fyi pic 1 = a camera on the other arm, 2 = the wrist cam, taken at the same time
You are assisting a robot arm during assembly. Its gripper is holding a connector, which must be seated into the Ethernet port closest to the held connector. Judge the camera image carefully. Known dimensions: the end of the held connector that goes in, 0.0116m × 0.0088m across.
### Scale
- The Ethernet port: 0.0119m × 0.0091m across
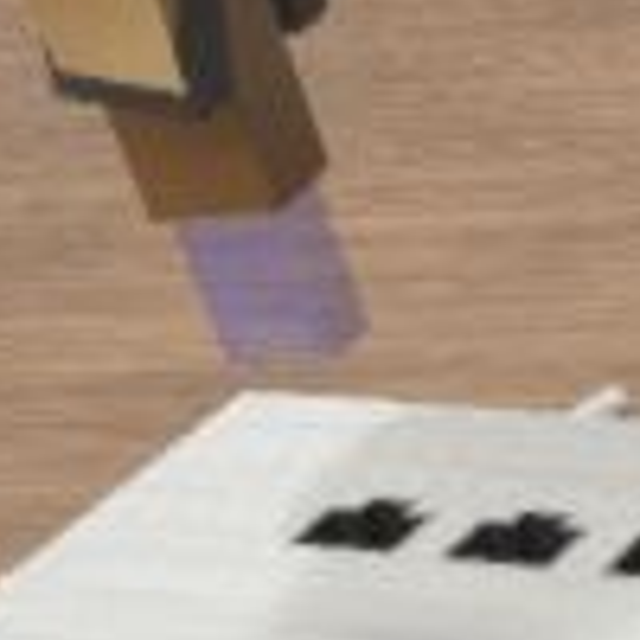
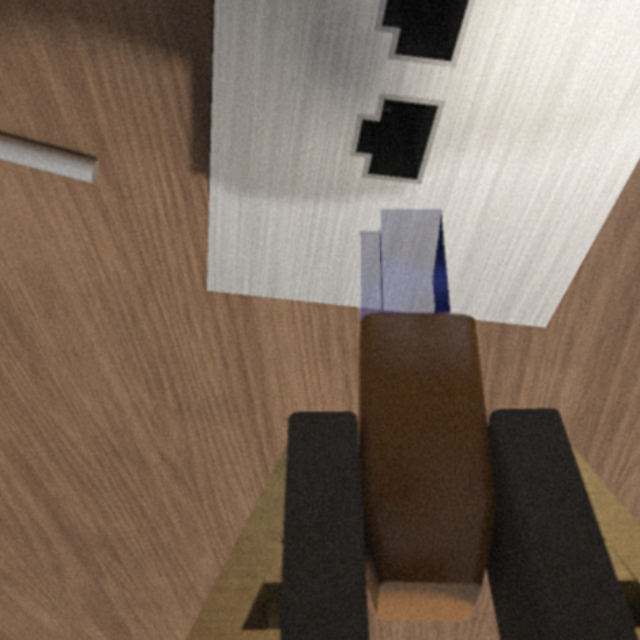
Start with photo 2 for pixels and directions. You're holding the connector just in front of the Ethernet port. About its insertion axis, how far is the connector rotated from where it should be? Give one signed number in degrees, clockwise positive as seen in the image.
-9°

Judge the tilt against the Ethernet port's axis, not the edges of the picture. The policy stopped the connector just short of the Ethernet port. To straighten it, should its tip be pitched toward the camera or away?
Its tip should be pitched away from the camera.
